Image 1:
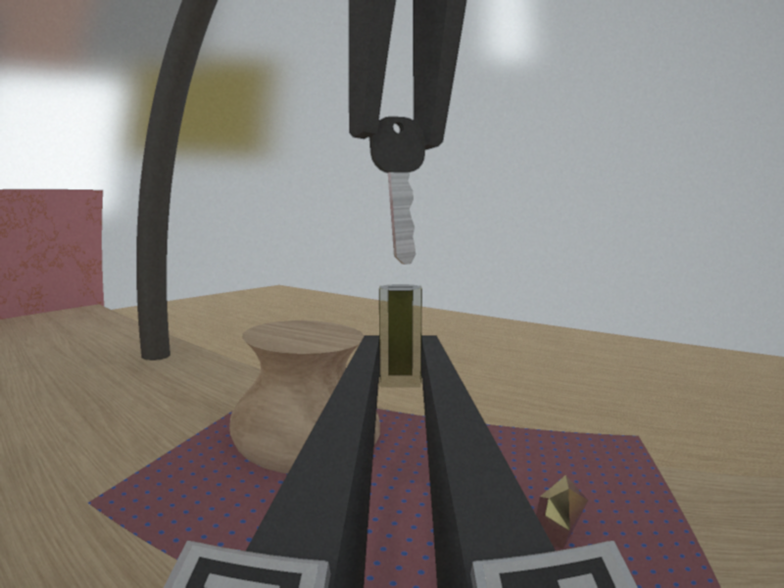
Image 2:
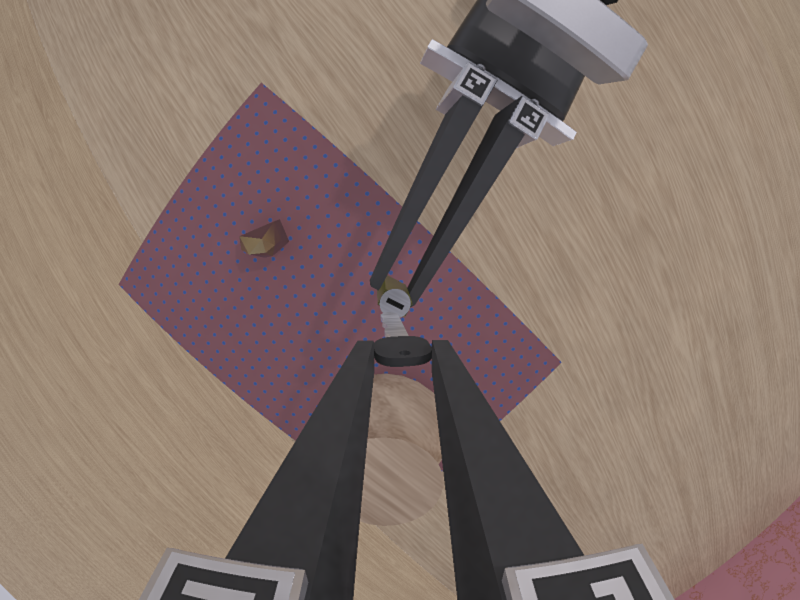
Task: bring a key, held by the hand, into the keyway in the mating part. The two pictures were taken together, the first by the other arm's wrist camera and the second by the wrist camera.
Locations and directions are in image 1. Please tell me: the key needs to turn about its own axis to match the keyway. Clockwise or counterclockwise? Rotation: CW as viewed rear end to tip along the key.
Clockwise
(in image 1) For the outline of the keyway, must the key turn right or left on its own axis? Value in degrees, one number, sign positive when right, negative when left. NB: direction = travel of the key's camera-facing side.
-29
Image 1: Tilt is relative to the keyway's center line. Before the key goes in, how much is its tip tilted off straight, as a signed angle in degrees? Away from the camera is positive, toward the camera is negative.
+2°
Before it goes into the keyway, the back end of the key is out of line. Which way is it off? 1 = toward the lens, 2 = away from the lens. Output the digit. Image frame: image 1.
1
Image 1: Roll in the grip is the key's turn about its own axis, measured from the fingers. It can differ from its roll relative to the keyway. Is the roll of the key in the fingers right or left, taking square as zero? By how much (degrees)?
0°
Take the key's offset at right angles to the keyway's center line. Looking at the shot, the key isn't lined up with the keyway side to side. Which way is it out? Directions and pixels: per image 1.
Right
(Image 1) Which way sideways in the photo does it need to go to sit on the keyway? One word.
left
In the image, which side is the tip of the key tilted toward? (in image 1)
Right
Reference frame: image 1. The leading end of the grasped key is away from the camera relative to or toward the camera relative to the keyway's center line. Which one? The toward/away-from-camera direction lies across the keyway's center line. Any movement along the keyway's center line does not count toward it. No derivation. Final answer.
Away
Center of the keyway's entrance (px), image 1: (400, 287)
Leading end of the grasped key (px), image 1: (406, 263)
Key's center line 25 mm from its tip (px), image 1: (401, 192)
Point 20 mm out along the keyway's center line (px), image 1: (400, 228)
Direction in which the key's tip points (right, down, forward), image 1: [0.07, 0.98, 0.19]
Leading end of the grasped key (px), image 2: (387, 314)
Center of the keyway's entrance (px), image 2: (395, 303)
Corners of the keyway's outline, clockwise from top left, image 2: (388, 297), (404, 305), (401, 310), (385, 302)
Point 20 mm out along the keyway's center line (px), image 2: (397, 317)
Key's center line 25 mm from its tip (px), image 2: (395, 334)
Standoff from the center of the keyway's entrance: 7.6 mm
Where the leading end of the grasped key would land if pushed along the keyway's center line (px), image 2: (386, 309)
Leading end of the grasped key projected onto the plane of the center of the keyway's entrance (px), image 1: (406, 285)
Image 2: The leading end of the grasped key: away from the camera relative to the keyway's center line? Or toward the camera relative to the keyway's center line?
Away
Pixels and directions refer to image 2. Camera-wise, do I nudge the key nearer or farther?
nearer
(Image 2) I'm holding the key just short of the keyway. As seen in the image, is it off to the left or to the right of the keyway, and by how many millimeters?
To the left, 4.2 mm
